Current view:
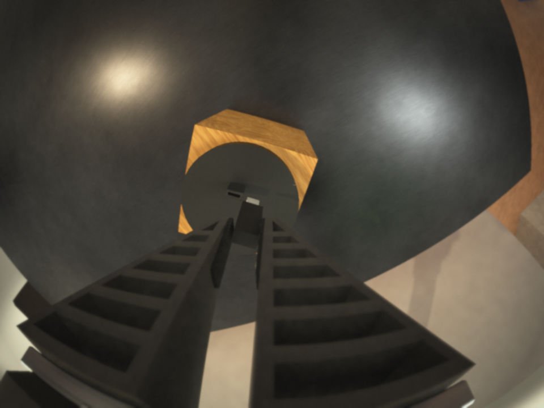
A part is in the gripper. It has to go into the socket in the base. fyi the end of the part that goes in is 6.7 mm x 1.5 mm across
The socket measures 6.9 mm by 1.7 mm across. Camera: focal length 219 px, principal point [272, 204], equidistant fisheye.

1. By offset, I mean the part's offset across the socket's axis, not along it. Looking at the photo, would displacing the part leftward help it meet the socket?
Yes
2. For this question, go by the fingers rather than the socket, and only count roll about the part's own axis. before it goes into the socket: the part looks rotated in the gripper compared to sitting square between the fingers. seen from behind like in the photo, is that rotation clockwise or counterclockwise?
clockwise
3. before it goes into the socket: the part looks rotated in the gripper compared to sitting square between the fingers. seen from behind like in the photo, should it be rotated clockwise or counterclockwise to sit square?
counterclockwise
